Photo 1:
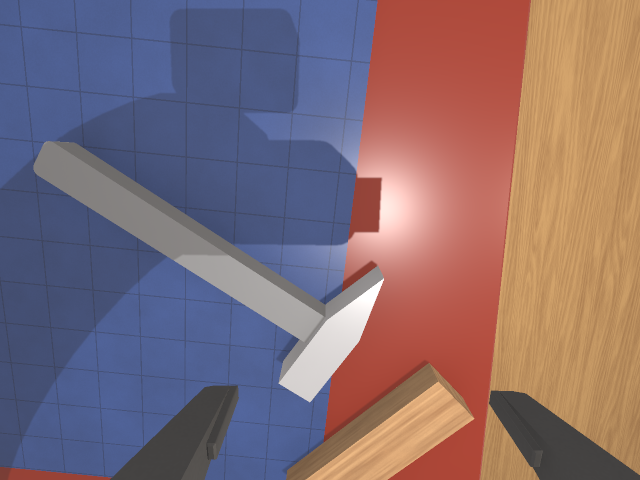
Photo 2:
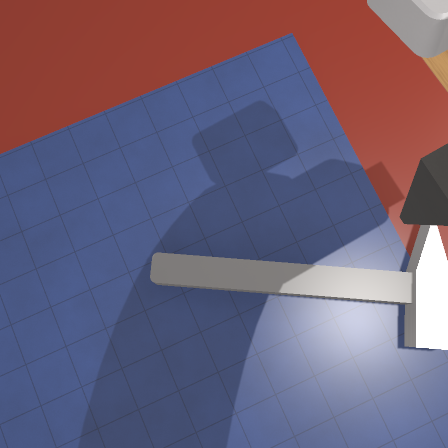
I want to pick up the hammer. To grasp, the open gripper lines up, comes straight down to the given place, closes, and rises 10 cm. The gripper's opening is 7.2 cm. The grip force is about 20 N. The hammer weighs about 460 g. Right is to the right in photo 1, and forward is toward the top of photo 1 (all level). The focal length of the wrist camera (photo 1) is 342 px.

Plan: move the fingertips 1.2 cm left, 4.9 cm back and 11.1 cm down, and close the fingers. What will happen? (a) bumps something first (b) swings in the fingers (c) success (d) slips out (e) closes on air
e

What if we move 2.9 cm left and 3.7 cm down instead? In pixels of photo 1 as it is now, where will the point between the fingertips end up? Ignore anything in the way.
(278, 329)

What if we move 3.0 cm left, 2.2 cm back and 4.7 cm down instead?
(281, 365)

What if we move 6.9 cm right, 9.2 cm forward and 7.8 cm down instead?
(508, 97)

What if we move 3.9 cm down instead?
(352, 327)
